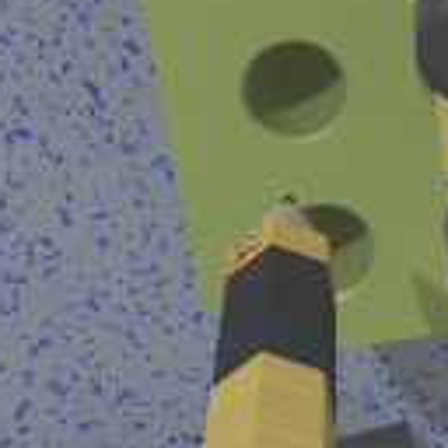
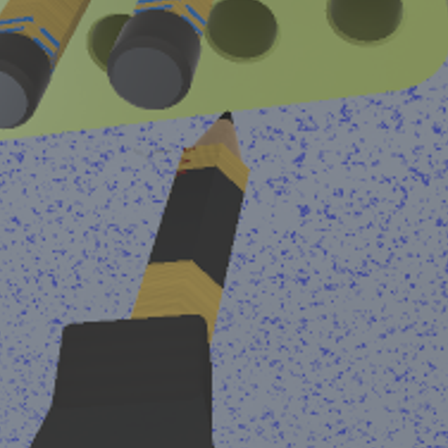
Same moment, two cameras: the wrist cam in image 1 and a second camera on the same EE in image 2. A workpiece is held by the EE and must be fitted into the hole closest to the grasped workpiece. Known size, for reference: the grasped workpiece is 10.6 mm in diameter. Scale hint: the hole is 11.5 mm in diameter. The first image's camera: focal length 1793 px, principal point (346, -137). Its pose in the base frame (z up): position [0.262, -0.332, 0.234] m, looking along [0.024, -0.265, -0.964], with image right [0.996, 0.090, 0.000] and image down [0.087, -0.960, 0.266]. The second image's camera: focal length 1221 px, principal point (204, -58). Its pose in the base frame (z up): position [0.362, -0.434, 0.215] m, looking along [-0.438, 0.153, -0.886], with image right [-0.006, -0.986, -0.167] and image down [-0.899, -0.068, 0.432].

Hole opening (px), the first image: (295, 92)
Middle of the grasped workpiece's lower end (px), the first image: (288, 200)
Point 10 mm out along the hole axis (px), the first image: (292, 128)
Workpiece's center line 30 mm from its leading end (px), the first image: (276, 359)
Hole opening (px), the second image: (241, 29)
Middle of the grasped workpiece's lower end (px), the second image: (227, 114)
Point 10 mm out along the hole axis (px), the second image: (232, 61)
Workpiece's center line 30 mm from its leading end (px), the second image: (190, 251)
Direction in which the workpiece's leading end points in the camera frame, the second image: [0.17, -0.43, 0.89]
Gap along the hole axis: 24.5 mm
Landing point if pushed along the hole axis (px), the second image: (250, 29)
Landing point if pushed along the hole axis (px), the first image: (294, 103)
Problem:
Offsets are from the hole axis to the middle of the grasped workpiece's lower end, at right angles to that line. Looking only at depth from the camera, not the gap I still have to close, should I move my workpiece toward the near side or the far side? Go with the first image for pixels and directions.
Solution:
Toward the near side.
